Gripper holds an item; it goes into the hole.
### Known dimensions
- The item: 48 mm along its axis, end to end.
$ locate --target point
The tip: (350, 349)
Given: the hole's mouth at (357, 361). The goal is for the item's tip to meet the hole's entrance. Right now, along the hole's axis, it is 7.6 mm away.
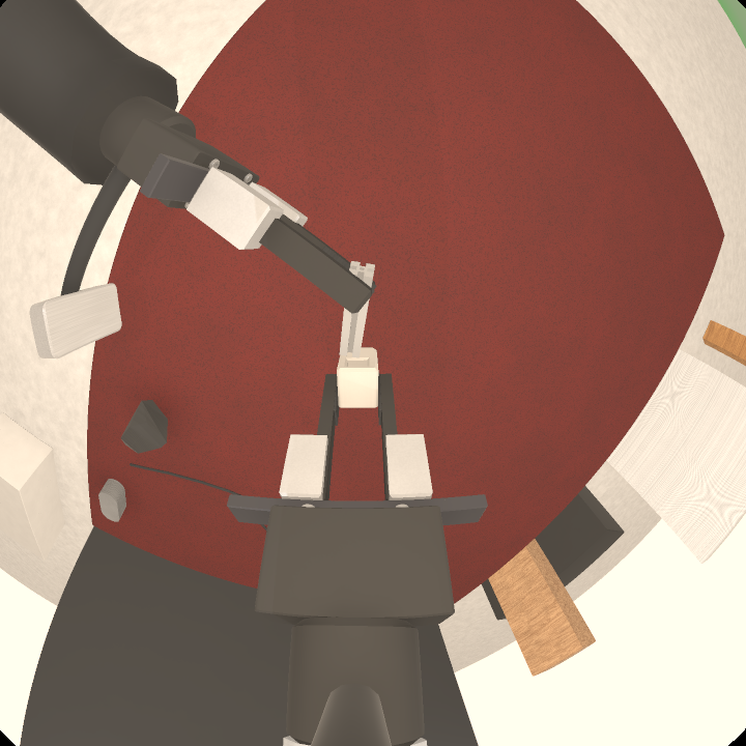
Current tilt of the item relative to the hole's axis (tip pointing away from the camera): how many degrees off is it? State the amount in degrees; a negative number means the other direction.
+29
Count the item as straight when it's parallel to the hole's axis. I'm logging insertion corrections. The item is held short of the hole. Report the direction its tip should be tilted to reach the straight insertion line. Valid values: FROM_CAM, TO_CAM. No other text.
TO_CAM
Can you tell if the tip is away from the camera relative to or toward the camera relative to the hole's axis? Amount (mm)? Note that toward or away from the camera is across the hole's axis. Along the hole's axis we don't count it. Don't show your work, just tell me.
Toward, 2.0 mm
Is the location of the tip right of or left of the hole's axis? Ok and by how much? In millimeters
Left, 3.1 mm
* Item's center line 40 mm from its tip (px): (359, 284)
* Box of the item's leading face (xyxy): [339, 340, 361, 358]
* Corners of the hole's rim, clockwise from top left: (347, 358), (367, 358), (367, 365), (346, 365)
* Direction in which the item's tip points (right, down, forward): [-0.14, 0.63, 0.76]
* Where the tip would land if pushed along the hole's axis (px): (351, 363)
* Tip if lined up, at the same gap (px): (356, 347)
